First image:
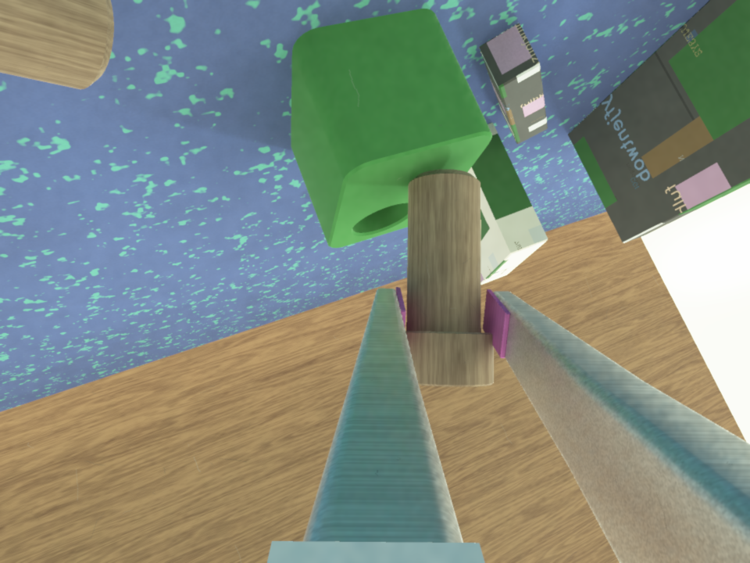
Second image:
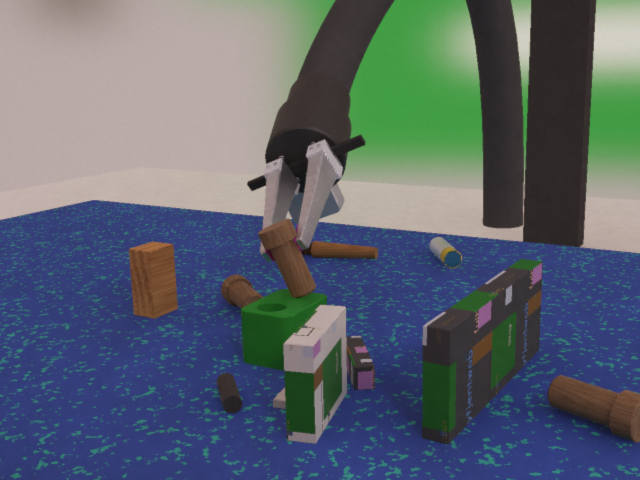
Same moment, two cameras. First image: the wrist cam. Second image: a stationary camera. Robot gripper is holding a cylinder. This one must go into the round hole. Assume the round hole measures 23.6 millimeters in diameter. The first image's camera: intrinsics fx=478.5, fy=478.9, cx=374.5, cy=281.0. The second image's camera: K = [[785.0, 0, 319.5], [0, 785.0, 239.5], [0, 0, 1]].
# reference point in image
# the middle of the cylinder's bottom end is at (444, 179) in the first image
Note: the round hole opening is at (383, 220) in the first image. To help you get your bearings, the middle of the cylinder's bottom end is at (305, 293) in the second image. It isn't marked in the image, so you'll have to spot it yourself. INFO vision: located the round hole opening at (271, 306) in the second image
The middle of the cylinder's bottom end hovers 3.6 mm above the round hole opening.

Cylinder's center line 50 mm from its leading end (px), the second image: (279, 238)
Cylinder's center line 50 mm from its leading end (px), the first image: (443, 344)
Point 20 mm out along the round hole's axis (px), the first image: (404, 270)

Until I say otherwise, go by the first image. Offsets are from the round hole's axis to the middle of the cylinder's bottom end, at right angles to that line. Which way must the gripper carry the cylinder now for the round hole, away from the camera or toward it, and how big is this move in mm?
Away from the camera, 25.2 mm.

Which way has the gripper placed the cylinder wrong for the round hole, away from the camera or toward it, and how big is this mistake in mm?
Toward the camera, 25.2 mm.
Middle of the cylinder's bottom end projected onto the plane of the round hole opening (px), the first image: (439, 169)

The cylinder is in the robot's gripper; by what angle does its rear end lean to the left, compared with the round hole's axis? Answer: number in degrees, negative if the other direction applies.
23

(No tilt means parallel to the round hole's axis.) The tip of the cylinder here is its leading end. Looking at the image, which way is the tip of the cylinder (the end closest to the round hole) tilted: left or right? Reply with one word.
right
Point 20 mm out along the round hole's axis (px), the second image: (270, 282)
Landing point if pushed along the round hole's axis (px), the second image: (305, 297)
